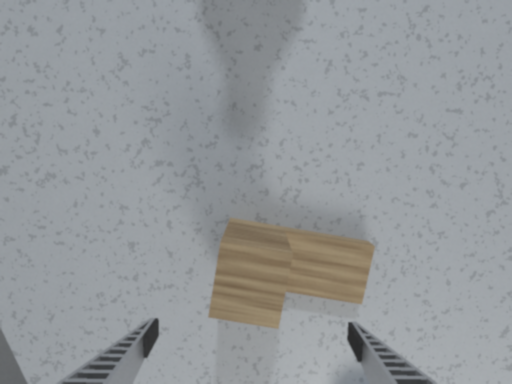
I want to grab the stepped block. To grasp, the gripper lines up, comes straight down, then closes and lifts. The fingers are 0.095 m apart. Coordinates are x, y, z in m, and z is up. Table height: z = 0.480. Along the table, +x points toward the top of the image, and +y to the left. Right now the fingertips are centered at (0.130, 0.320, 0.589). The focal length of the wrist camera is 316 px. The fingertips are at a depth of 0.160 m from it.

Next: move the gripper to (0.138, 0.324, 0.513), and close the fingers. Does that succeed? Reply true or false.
true

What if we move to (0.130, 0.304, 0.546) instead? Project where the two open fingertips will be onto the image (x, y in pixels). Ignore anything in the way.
(205, 289) and (353, 292)

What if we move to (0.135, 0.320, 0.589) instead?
(158, 318) and (347, 322)

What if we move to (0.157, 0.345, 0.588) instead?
(107, 275) and (298, 279)

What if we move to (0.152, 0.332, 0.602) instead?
(122, 297) and (331, 301)
